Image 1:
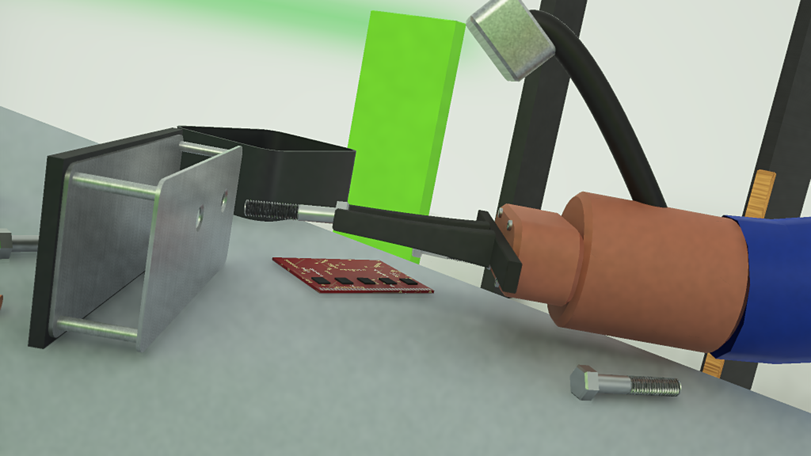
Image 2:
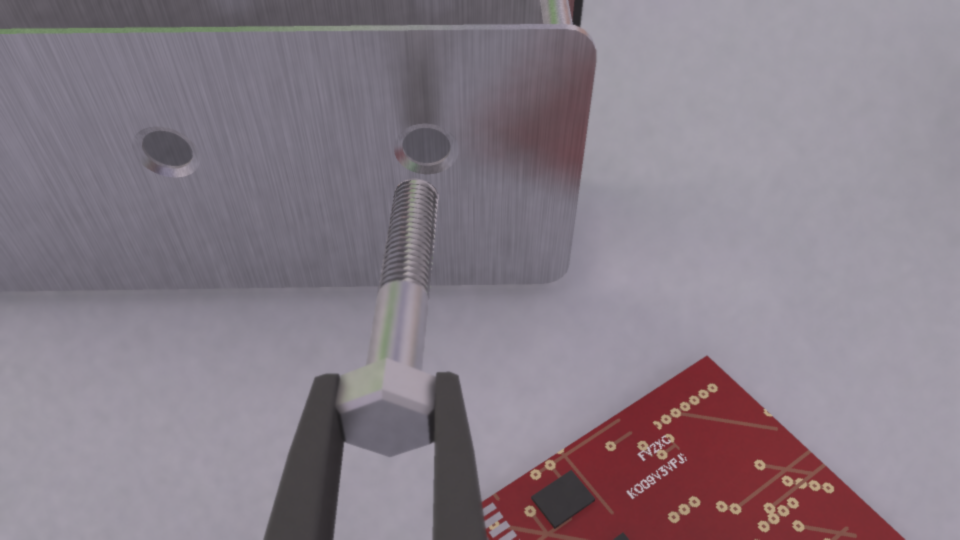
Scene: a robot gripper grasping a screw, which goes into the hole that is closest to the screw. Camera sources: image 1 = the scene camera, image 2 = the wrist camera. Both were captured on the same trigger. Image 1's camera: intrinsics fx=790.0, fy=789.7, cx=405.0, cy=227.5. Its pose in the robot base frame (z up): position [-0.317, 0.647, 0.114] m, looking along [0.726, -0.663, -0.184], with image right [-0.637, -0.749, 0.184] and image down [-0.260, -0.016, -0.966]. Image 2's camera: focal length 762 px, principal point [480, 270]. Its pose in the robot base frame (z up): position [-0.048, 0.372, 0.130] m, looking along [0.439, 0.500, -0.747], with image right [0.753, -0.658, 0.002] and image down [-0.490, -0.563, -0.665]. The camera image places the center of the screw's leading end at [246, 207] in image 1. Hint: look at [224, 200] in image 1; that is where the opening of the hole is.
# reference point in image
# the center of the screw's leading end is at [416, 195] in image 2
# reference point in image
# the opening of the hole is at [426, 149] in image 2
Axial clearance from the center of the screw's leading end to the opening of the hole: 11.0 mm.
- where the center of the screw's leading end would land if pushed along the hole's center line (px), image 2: [418, 155]
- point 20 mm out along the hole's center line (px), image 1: [265, 207]
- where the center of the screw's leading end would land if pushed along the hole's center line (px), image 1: [223, 203]
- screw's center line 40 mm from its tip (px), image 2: [393, 373]
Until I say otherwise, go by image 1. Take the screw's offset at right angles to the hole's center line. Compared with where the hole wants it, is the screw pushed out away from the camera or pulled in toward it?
Pulled in
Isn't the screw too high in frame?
No
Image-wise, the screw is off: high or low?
Low
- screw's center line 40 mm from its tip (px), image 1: [329, 215]
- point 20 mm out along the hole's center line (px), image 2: [423, 227]
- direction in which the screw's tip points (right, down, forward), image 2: [0.02, -0.68, 0.73]
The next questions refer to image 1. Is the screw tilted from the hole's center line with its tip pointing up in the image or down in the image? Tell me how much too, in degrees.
down, 5.0°
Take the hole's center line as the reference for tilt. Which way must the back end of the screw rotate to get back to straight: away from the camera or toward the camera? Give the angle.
Away from the camera, 3.2°
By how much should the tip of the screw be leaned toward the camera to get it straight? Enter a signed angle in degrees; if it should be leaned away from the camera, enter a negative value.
3.2°
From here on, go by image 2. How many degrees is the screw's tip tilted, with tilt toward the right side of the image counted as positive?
2.7°
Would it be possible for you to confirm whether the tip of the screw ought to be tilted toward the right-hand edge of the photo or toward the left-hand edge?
It ought to be tilted toward the left-hand edge.
